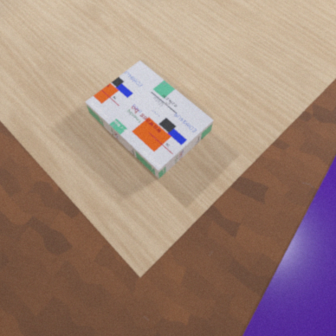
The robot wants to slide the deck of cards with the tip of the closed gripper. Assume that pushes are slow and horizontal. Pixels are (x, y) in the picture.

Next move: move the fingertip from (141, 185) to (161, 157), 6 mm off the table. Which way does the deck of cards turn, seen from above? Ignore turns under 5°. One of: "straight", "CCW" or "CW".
CCW
